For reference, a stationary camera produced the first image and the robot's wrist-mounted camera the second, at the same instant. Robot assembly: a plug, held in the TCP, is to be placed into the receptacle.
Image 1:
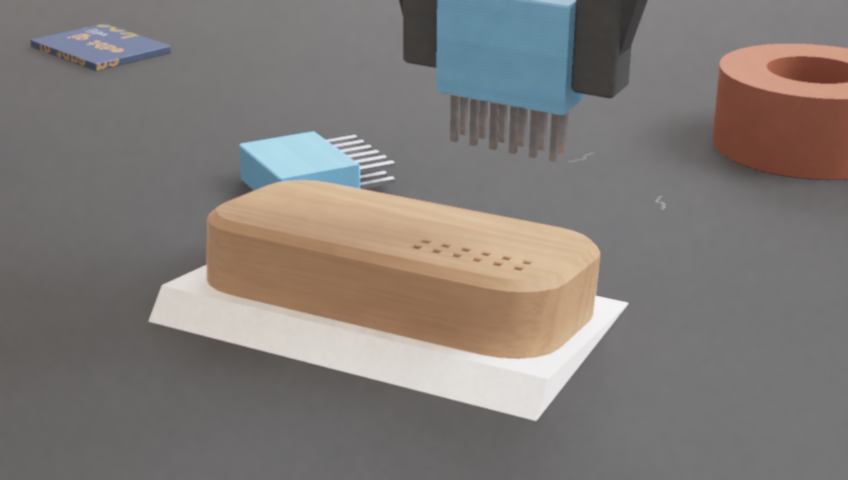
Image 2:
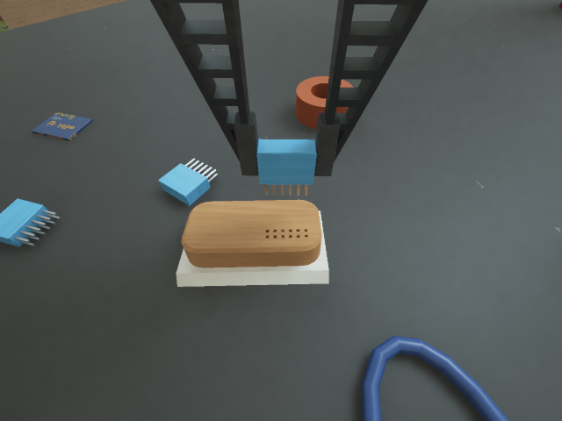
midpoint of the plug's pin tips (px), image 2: [286, 191]
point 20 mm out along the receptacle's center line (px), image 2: [286, 200]

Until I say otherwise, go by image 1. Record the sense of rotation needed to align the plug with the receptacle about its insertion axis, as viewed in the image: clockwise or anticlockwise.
anticlockwise

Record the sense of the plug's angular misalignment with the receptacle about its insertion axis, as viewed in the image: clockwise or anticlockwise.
clockwise

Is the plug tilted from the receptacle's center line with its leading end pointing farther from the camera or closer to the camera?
farther

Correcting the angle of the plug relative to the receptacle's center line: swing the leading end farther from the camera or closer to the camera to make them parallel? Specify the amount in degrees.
closer, 8 degrees
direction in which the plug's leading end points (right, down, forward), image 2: [0.00, 0.60, 0.80]
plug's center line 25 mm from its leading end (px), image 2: [286, 147]
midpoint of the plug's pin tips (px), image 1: [507, 147]

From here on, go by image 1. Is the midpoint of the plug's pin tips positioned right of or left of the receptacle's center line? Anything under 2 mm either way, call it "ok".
right

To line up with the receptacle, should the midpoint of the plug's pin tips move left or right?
left
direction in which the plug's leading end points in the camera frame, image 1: [-0.01, 0.90, 0.44]
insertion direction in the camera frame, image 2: [0.01, 0.71, 0.70]

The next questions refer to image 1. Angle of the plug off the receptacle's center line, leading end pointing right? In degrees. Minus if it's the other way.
+2

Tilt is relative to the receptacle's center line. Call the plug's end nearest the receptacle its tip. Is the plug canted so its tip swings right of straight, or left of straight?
Right
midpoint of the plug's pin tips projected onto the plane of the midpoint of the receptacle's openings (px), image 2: [286, 215]
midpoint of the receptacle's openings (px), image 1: [470, 254]
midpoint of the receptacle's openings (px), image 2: [286, 233]
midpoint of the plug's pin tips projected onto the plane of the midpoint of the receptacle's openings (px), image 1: [500, 236]

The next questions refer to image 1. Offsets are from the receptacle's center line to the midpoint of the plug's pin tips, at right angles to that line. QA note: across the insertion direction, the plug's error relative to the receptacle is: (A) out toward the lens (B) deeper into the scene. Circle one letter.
B

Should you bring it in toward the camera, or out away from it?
In toward the camera
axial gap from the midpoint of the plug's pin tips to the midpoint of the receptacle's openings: 15.3 mm
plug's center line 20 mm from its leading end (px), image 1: [511, 27]
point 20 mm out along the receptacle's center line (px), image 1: [479, 130]
